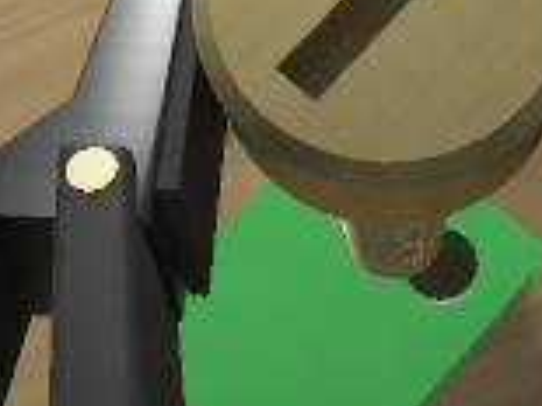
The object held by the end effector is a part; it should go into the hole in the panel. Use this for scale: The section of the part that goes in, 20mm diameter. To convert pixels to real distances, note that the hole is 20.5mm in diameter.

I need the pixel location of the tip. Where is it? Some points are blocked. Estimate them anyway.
[392, 234]
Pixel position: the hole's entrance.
[440, 263]
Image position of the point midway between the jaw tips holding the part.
[389, 34]
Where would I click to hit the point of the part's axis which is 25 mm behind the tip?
[392, 209]
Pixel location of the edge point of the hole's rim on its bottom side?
[441, 300]
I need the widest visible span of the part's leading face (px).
89
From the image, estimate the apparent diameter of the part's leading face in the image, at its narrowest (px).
86
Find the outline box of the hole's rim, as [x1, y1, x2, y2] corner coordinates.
[403, 227, 478, 300]
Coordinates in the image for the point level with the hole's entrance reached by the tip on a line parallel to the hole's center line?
[421, 271]
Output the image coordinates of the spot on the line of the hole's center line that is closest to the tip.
[419, 223]
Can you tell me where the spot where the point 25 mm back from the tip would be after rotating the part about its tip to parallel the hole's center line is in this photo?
[379, 216]
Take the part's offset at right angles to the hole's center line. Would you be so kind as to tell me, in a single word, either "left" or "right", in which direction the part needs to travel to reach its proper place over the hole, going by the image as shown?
right
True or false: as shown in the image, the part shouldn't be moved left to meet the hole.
True
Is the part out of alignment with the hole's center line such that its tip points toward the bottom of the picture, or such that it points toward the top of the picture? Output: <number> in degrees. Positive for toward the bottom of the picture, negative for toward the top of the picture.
3
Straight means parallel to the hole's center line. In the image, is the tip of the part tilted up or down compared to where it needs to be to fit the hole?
down
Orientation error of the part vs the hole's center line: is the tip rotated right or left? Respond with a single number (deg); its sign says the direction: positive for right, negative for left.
-5
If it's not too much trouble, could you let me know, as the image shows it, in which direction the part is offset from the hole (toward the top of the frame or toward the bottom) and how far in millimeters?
Toward the bottom of the frame, 2.1 mm
